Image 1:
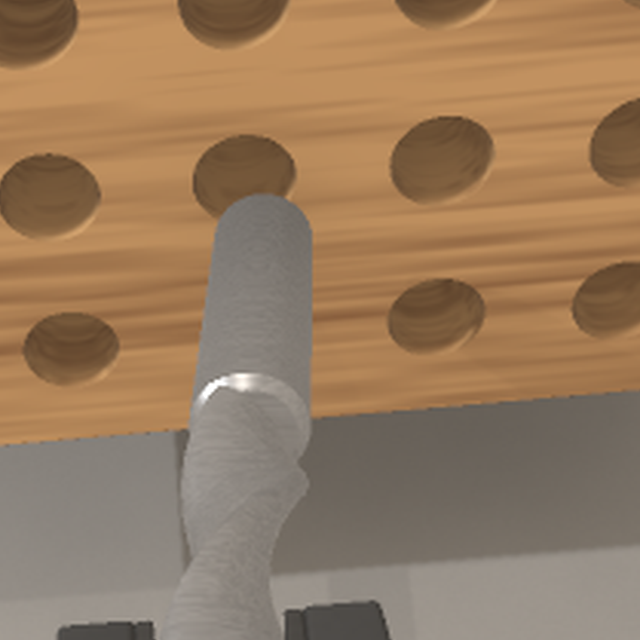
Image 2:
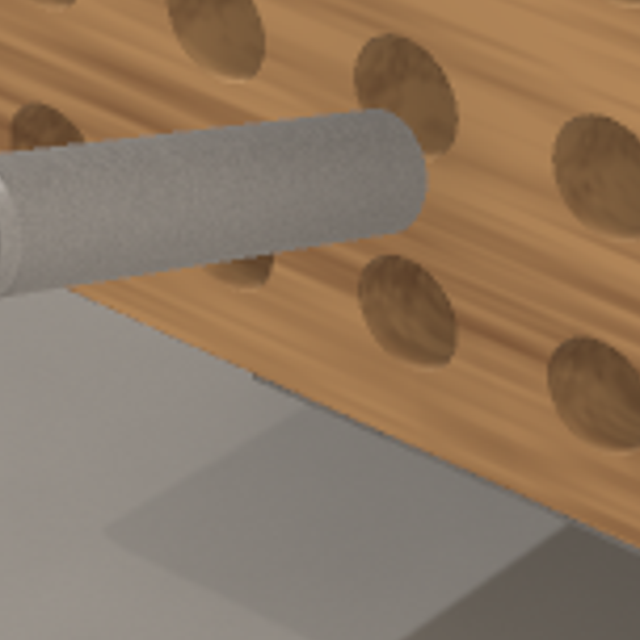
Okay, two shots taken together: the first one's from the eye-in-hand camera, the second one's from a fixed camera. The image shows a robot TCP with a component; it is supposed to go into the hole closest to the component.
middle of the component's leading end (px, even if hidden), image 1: (263, 236)
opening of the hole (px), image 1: (244, 180)
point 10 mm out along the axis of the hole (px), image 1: (252, 236)
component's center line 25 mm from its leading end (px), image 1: (255, 340)
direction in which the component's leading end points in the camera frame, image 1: [0.10, -0.51, 0.85]
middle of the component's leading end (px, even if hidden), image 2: (390, 170)
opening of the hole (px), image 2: (405, 98)
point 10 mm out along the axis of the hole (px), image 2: (324, 140)
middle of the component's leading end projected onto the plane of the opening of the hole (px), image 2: (420, 154)
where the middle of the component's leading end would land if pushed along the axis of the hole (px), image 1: (260, 215)
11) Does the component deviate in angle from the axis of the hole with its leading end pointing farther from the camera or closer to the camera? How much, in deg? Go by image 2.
4° farther
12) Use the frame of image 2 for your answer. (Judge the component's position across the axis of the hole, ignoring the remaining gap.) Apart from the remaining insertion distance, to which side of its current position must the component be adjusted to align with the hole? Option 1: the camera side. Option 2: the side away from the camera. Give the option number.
1
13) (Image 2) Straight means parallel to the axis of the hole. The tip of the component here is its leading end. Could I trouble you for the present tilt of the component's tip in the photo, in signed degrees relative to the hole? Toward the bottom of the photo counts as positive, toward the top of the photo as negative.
+14°
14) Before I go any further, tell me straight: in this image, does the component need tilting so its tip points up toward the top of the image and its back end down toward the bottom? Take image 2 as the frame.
Yes
